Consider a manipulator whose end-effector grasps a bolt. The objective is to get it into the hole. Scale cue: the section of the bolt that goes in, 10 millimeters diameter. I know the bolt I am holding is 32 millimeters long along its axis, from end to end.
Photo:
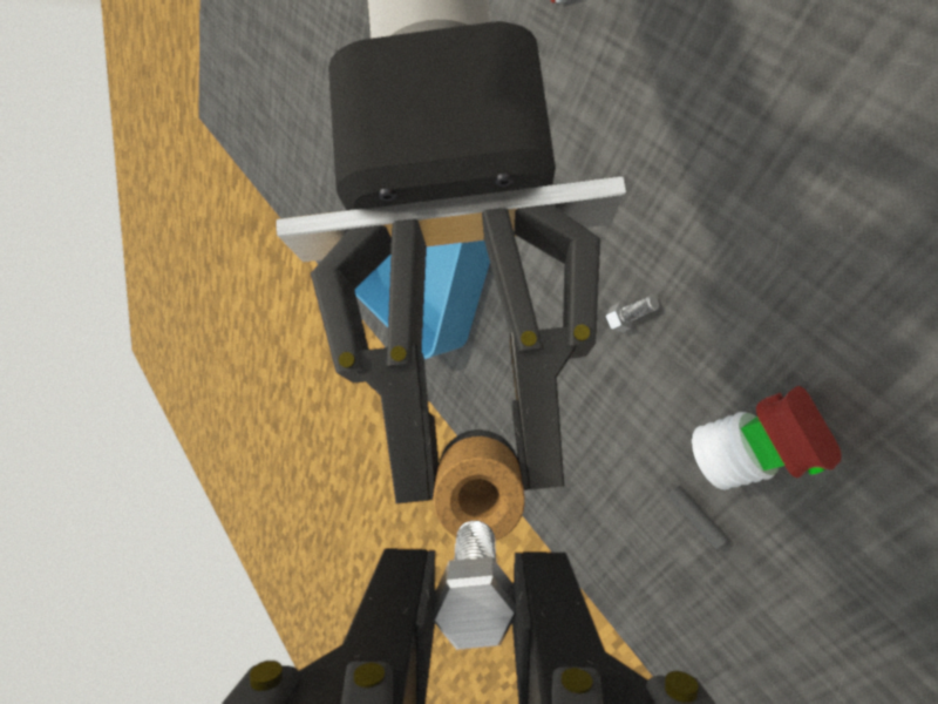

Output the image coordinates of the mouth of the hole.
[479, 501]
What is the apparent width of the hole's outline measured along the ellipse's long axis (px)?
43
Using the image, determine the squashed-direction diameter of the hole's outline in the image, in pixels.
40
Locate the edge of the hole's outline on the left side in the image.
[457, 501]
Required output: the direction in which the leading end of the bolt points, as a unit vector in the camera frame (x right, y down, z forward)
[0.02, -0.18, 0.98]
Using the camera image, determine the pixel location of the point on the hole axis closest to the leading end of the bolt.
[479, 514]
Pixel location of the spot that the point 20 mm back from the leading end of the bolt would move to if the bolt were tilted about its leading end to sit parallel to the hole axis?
[475, 583]
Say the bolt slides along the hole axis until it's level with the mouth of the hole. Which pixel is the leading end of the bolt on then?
[475, 523]
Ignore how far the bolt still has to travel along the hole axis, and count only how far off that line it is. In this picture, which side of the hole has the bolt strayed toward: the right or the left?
It has strayed toward the left.
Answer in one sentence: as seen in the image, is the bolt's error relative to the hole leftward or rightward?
Its error is leftward.
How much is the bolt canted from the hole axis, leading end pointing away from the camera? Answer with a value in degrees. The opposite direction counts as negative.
0
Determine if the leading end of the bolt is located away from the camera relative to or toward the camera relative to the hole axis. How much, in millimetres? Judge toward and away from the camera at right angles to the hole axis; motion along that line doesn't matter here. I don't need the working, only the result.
6 mm away
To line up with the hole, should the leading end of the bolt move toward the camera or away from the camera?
Toward
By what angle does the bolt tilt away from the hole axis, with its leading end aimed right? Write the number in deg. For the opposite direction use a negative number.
0
